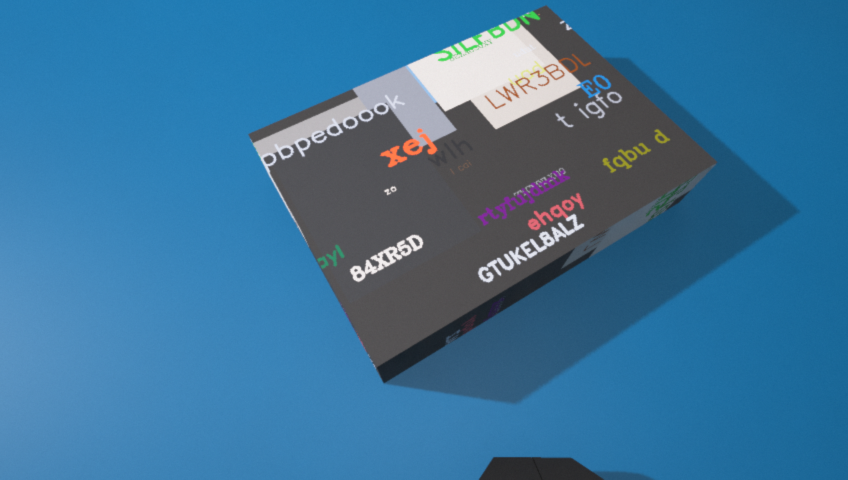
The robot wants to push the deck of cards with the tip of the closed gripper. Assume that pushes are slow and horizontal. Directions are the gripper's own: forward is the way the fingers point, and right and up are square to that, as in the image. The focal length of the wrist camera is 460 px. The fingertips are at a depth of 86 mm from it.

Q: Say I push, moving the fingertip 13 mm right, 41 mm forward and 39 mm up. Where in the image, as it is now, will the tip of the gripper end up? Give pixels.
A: [560, 206]

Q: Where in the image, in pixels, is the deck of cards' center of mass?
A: [475, 170]

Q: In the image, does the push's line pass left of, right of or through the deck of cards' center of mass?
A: Right of it

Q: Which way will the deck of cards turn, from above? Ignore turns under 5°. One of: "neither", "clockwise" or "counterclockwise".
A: counterclockwise
